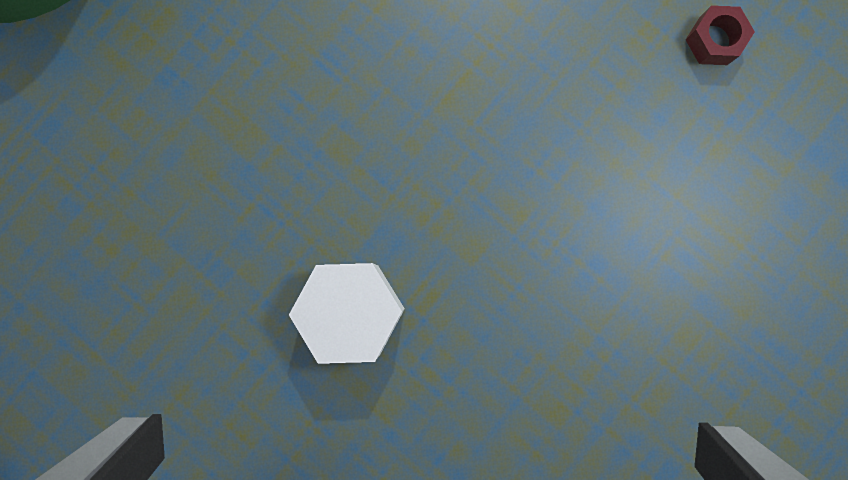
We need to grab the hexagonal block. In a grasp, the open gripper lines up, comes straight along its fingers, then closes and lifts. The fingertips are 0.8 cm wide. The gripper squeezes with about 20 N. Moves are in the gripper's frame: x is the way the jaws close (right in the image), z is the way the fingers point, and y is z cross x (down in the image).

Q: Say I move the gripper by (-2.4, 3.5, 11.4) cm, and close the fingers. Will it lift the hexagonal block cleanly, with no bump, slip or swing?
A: No

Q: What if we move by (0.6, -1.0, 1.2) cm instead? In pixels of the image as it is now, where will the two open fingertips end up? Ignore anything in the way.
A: (223, 353) and (707, 360)

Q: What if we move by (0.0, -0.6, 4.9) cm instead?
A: (247, 312) and (613, 317)

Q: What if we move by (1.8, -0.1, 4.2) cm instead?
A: (317, 346) and (699, 351)

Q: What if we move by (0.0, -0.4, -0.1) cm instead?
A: (159, 416) and (700, 424)
